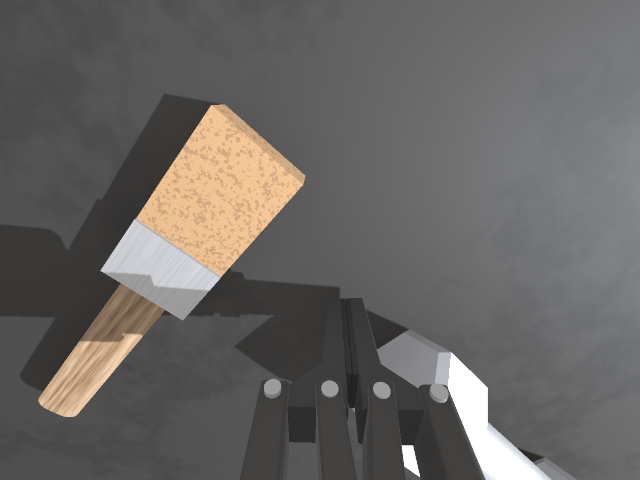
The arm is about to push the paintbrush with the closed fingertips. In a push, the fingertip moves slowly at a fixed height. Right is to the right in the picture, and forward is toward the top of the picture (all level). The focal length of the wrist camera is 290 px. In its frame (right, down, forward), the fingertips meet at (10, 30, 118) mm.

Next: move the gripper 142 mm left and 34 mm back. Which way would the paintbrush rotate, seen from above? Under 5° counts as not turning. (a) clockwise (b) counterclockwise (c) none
a

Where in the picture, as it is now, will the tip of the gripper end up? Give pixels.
(34, 368)

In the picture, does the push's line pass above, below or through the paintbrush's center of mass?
Below it

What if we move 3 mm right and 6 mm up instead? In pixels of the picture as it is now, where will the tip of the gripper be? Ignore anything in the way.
(352, 324)

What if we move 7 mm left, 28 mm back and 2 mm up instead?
(325, 367)
